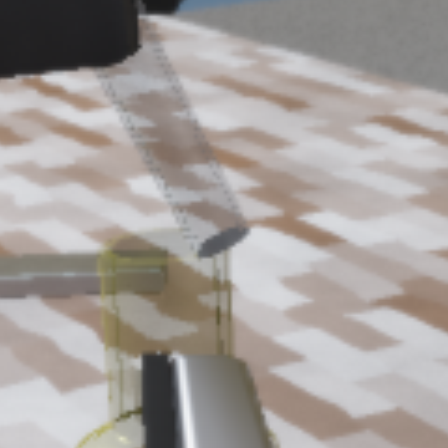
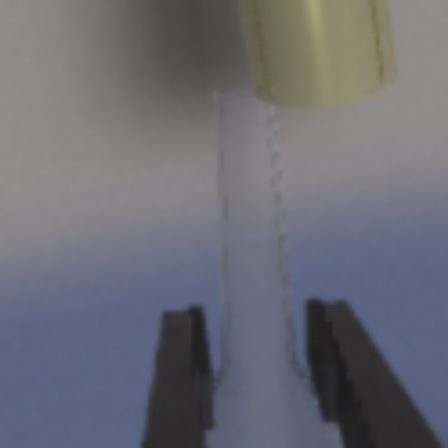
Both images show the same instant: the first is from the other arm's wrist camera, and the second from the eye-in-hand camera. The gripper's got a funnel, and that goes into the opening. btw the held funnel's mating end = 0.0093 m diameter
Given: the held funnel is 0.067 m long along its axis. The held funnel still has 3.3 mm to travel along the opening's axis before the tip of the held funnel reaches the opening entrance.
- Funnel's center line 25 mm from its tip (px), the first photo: [132, 66]
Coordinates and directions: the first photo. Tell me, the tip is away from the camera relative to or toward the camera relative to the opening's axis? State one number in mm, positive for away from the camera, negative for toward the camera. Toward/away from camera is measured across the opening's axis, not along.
-12.5
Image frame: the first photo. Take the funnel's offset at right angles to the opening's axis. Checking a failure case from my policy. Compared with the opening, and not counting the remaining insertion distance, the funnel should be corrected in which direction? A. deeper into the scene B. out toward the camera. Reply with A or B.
A
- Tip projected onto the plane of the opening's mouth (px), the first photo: [224, 268]
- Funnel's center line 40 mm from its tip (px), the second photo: [261, 402]
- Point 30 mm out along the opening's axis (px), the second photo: [354, 301]
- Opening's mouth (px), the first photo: [163, 244]
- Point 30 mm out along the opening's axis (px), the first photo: [149, 17]
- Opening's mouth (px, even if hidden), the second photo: [325, 83]
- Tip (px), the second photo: [242, 90]
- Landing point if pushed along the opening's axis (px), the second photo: [239, 66]
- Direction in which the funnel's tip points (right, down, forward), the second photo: [-0.06, -0.99, 0.09]
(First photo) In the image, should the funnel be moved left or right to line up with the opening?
Left
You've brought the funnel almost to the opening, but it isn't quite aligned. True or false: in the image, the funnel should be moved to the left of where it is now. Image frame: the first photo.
True
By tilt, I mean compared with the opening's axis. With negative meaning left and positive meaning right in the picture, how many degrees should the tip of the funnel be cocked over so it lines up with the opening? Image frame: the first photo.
-24°
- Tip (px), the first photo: [223, 243]
